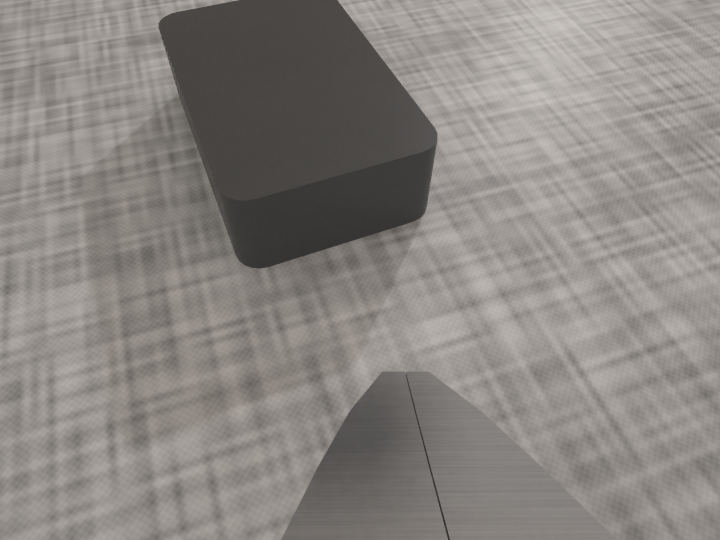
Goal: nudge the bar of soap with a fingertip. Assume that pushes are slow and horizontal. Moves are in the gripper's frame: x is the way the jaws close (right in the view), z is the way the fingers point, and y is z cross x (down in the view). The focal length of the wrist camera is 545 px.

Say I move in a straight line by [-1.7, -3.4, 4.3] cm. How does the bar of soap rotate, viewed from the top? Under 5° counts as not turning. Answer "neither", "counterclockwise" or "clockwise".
neither

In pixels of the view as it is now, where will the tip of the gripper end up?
[326, 205]
